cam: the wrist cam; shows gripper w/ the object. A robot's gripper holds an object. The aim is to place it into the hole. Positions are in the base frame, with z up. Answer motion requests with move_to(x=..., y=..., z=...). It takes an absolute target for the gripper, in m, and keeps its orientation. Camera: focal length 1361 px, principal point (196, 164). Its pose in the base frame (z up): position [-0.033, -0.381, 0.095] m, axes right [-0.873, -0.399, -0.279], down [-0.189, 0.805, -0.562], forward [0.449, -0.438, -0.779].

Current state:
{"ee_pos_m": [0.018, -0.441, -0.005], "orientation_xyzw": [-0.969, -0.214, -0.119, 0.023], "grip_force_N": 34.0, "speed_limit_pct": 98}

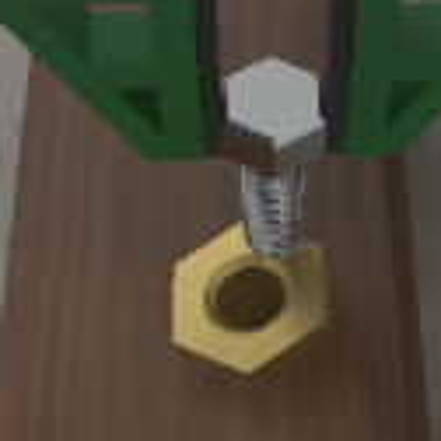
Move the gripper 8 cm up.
move_to(x=0.018, y=-0.441, z=0.075)
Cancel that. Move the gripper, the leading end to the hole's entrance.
move_to(x=0.018, y=-0.434, z=-0.006)
